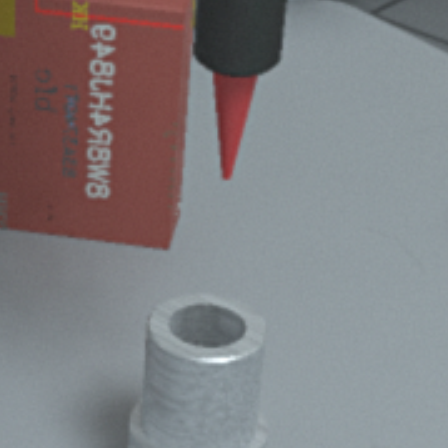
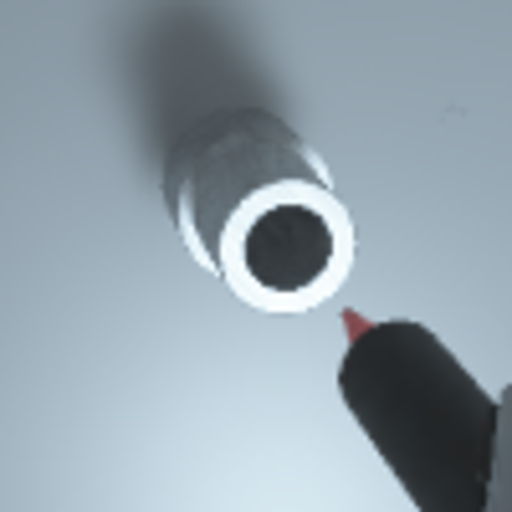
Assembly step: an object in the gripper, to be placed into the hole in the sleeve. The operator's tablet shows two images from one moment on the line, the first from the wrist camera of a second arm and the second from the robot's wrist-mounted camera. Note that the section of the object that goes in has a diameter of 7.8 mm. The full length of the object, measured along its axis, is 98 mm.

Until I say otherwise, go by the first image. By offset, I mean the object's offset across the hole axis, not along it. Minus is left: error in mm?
1.0 mm

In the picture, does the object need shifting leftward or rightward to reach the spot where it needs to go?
It needs shifting leftward.
